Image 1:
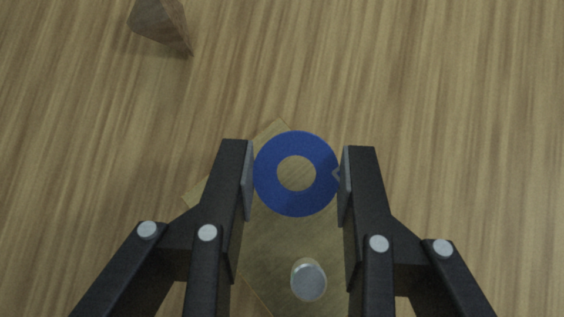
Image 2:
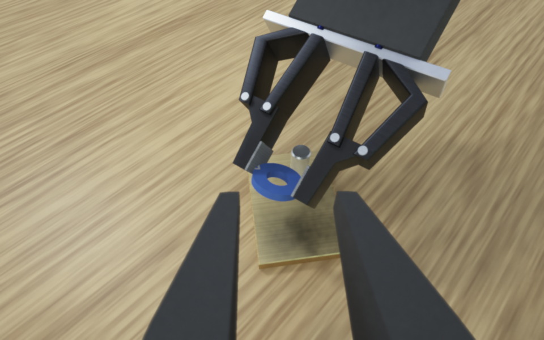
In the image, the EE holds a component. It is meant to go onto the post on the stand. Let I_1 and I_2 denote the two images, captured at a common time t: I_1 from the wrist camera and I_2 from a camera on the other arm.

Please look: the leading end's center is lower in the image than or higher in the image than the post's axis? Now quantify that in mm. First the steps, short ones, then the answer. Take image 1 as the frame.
Leading end at (296, 172), post at (308, 282)
Gap along the axis ≈ 9.6 mm
Pushed straight on, it lands at (296, 176)
Its miss has a component of 106.6 px toward the top of the picture
Scale that way ≈ 2.88 px/mm
Offset = 106.6 / 2.88 = 37.0 mm
So: Higher, 37.0 mm
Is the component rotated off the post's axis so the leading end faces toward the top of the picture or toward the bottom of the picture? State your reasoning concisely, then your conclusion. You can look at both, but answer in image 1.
Leading end at (296, 172)
10 mm back along its center line: (295, 179)
If it were straight, that would be at (296, 167)
The difference has a component of 11.4 px toward the bottom of the picture
At about 3.18 px/mm, that's 11.4 / 3.18 = 3.6 mm
Its rear end leans asin(3.6 / 10) = 21° that way, so its leading end points toward the top of the picture
So: Up
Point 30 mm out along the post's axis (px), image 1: (312, 300)
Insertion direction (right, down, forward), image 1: [0.03, 0.20, 0.98]
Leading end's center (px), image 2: (276, 184)
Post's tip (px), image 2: (301, 151)
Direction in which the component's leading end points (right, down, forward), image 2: [-0.22, 0.80, 0.56]
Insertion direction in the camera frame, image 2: [0.01, 0.62, 0.78]
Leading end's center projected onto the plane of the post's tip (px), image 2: (276, 194)
